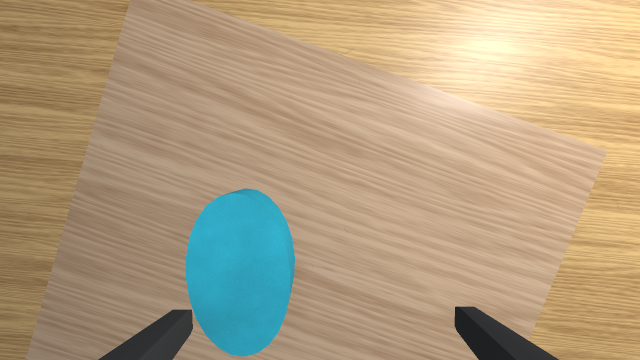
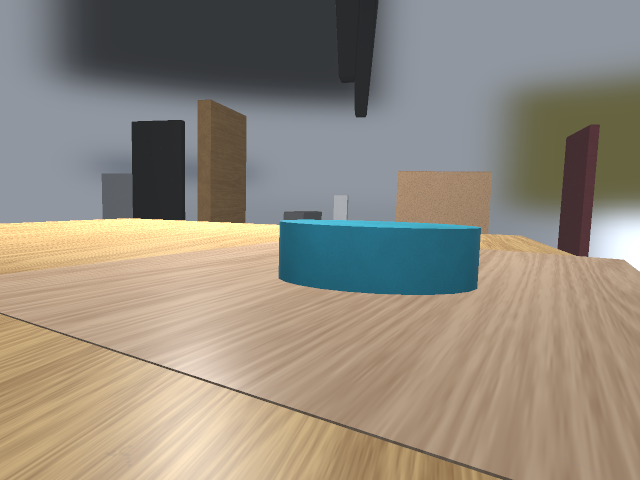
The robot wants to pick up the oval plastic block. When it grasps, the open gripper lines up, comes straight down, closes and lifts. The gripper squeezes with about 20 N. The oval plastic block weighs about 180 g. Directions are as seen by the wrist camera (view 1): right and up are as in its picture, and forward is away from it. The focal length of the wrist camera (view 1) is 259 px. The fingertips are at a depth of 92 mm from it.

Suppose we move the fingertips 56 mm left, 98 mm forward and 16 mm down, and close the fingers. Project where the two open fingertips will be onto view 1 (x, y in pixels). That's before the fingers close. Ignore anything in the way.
(181, 268) and (308, 267)

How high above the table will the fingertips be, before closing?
17 mm

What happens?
It's held firmly, and lifts cleanly.

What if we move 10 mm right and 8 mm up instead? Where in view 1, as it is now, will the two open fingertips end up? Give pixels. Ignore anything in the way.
(221, 296) and (483, 293)

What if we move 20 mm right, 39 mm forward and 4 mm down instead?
(270, 284) and (454, 282)
